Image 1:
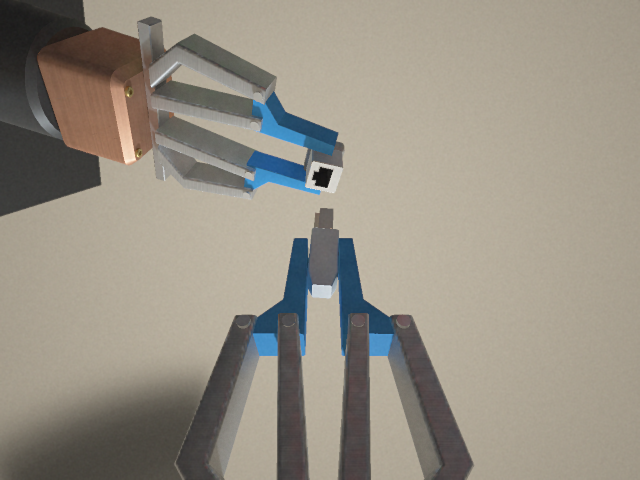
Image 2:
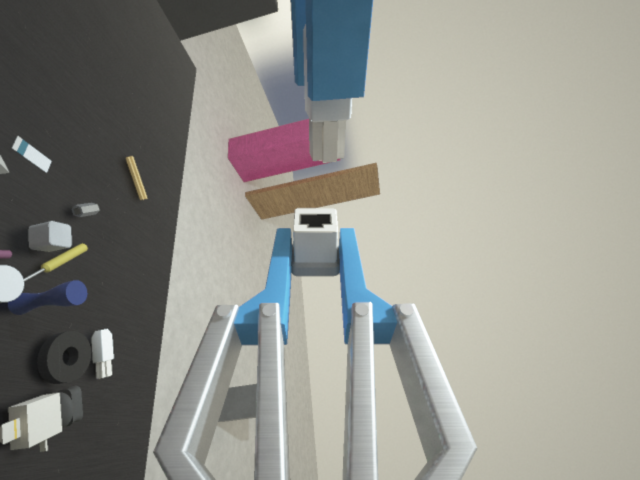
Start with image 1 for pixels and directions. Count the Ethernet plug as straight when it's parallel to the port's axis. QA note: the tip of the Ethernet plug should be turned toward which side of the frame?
Left
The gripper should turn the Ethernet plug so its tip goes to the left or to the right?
So the tip goes to the left.
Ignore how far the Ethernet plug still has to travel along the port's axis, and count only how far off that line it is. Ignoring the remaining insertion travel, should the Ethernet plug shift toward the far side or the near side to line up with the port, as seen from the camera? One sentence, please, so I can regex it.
It should shift toward the near side.
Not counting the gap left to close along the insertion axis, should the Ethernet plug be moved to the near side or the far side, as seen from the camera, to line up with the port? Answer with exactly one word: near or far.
near
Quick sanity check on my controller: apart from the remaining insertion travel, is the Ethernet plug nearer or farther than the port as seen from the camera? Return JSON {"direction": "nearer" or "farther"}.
{"direction": "farther"}
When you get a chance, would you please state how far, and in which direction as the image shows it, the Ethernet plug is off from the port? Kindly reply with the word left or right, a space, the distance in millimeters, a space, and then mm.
right 1.1 mm
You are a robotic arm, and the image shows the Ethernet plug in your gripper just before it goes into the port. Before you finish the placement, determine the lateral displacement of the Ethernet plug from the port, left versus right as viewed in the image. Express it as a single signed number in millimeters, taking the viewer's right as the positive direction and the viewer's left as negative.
+1.1 mm
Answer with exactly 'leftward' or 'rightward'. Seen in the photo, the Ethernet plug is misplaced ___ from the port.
rightward
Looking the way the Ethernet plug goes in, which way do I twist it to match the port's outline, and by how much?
Clockwise, 12°
